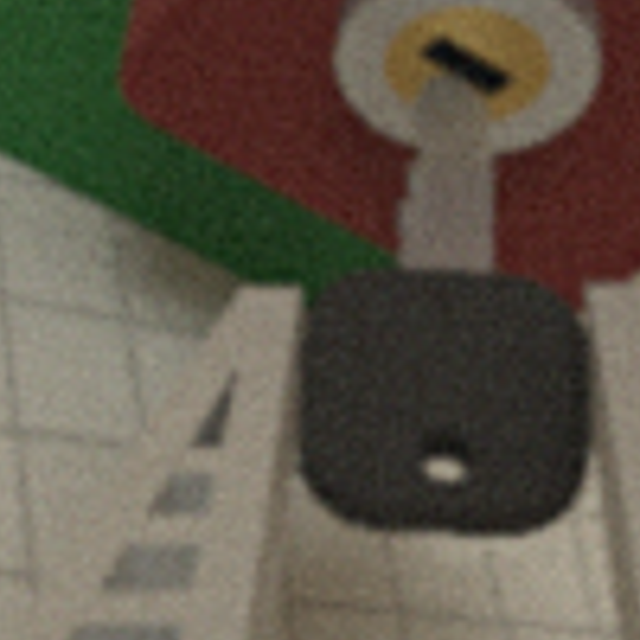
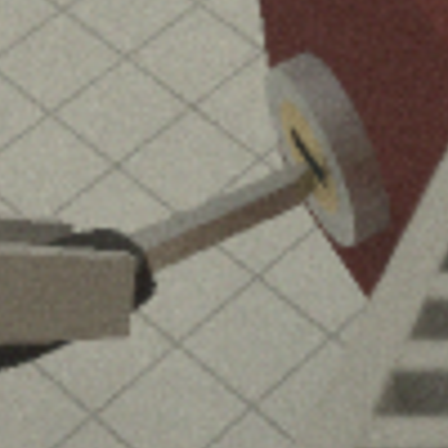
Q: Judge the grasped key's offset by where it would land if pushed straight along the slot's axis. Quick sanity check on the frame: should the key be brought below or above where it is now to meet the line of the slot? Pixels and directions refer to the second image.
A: Above
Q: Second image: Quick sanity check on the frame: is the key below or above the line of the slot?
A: Below
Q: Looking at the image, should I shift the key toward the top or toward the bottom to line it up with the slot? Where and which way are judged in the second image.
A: Shift it toward the top of the image.
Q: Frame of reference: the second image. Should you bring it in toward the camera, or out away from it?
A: In toward the camera
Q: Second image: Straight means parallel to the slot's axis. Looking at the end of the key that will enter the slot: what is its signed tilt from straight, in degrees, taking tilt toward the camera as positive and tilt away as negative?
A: -2°
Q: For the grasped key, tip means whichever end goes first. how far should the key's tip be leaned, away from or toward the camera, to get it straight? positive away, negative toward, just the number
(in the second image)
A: -2°
